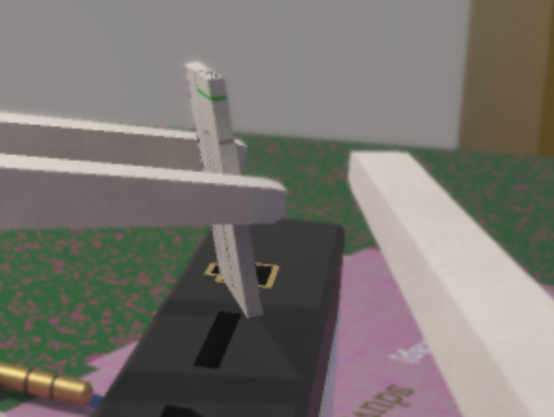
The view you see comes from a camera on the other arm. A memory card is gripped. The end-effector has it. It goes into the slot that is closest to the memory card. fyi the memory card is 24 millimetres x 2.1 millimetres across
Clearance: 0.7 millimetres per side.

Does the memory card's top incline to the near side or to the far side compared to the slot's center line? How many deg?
0 degrees

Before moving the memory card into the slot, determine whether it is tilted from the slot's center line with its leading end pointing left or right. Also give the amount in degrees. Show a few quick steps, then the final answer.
Leading end at (240, 294)
30 mm back along its center line: (205, 83)
If it were straight, that would be at (255, 81)
The difference has a component of 50.0 px left
At about 7.42 px/mm, that's 50.0 / 7.42 = 6.7 mm
Its top leans asin(6.7 / 30) = 13° that way, so its leading end points right
Final answer: 13 degrees right

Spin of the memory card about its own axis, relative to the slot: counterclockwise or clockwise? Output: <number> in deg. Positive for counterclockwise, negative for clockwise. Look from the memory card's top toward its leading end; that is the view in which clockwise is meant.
16

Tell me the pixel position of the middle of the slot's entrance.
(218, 338)

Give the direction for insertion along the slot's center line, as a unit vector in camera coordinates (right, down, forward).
[-0.04, 0.99, 0.15]

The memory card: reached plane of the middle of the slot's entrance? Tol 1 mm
no

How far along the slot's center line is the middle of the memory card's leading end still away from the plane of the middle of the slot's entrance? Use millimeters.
6.8 mm

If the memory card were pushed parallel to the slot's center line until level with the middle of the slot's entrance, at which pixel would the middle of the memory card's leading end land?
(237, 341)
